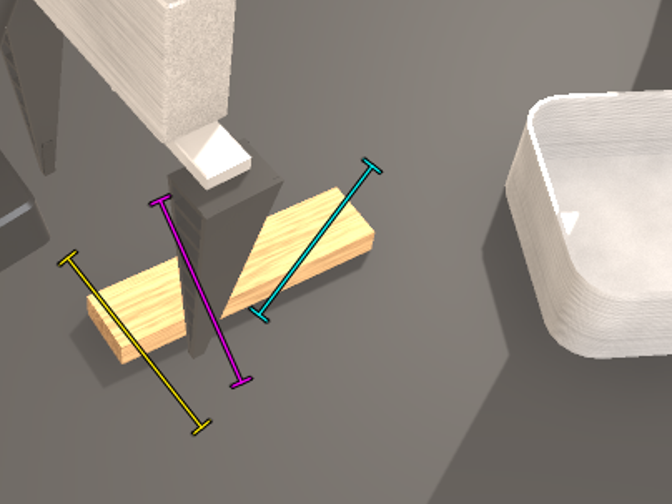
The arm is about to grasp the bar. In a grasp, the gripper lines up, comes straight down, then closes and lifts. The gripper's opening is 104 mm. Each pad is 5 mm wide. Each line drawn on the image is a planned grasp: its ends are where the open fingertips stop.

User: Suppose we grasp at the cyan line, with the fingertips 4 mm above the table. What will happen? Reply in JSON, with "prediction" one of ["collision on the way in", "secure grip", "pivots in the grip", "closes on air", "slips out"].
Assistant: {"prediction": "slips out"}
